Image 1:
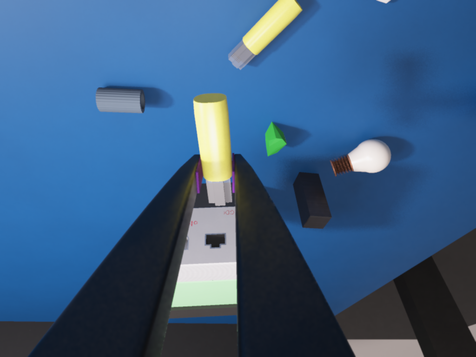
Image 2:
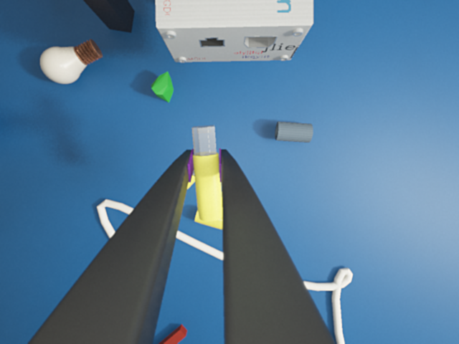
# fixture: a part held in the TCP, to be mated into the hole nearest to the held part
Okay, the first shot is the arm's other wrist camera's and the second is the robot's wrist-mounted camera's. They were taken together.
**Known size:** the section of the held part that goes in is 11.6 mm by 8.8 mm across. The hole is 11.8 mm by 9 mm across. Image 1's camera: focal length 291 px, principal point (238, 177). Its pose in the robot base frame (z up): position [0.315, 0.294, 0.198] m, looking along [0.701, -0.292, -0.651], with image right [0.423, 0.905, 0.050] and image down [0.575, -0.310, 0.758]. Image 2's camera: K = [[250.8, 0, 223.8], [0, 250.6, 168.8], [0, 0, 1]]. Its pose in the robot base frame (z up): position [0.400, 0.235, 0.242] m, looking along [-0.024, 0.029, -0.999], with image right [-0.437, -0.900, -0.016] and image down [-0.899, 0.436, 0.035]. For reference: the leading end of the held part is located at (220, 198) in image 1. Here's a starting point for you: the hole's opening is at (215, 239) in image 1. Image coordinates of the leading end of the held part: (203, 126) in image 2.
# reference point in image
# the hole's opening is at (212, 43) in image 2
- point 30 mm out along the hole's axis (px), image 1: (212, 212)
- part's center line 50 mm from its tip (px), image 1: (210, 104)
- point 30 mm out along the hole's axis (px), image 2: (213, 100)
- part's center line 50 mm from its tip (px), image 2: (210, 211)
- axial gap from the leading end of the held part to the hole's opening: 44 mm
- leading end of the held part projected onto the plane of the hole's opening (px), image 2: (202, 42)
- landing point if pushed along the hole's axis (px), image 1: (223, 240)
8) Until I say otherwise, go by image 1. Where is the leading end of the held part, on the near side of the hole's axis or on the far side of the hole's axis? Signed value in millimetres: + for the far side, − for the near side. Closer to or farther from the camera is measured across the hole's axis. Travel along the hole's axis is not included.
-2
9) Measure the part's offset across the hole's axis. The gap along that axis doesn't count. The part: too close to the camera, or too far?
Too close
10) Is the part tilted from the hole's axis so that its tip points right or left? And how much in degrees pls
right, 1°
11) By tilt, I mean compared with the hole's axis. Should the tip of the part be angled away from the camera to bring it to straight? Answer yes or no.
yes
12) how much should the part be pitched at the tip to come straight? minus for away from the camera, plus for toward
-15°
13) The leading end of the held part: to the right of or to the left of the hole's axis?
right
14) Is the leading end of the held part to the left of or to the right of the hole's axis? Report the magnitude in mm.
right, 5 mm
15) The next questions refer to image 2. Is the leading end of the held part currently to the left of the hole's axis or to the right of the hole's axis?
left
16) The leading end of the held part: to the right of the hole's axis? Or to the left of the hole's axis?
left
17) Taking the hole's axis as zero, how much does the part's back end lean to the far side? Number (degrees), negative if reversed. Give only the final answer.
14
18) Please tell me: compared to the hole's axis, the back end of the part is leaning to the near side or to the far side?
far side
